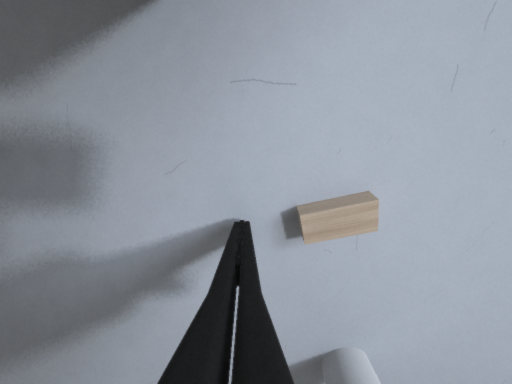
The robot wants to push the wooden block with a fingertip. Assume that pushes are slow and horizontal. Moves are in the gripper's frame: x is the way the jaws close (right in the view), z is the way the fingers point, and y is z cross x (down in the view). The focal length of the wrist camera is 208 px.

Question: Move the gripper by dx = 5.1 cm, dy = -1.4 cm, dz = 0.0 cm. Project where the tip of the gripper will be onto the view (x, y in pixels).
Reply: (323, 209)

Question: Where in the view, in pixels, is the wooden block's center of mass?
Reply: (336, 218)

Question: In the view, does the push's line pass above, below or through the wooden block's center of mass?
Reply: Above it

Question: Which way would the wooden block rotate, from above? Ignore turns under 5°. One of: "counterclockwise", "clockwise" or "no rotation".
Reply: clockwise
